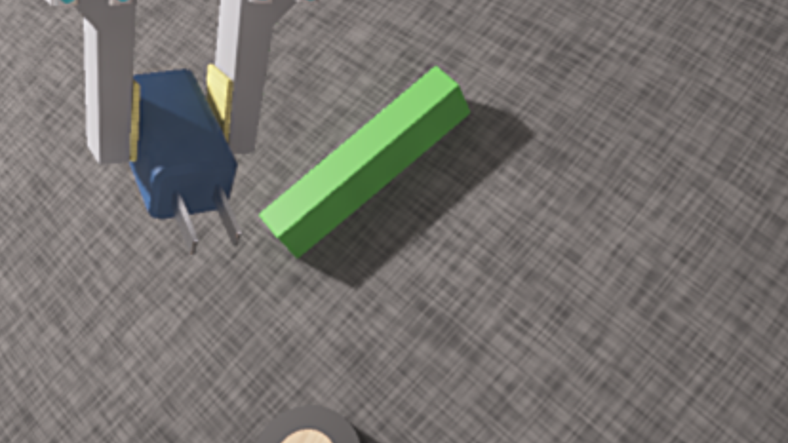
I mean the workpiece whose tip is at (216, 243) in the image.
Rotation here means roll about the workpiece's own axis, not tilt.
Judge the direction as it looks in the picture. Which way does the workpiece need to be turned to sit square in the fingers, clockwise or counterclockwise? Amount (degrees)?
4° clockwise
